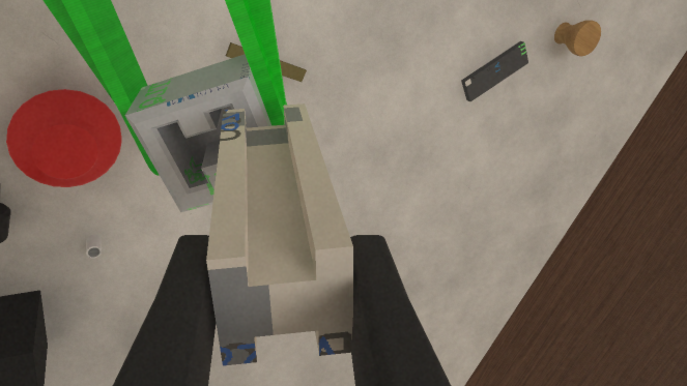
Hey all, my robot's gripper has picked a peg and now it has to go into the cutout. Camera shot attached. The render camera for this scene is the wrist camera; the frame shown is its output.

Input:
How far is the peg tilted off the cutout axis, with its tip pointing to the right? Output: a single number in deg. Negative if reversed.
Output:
-2.9
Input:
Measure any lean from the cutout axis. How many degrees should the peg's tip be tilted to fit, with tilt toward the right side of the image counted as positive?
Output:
2.9°
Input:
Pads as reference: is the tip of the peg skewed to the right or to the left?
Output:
left
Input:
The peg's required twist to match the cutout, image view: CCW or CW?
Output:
CCW
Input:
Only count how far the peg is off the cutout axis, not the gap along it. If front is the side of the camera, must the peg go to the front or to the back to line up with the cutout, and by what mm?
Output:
To the back, 7.6 mm.
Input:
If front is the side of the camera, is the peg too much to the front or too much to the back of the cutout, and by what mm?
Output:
Too much to the front, 7.6 mm.
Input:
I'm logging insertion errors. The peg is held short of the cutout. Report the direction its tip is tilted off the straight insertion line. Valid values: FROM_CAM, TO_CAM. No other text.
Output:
FROM_CAM
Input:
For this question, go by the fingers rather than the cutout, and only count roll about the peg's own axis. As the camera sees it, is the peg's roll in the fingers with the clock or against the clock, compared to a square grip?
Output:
against the clock
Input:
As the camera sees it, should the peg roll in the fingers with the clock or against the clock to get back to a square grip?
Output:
with the clock
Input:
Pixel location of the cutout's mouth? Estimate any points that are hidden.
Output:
[208, 151]
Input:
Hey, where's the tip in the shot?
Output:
[267, 143]
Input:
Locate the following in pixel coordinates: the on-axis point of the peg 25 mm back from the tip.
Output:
[272, 196]
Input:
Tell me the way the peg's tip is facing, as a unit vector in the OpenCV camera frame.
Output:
[-0.07, -0.40, 0.91]
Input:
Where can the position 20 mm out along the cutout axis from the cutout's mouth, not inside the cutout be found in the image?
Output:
[196, 199]
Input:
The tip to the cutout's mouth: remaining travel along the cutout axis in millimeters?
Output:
4.2 mm
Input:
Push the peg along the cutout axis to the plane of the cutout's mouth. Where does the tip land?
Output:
[267, 134]
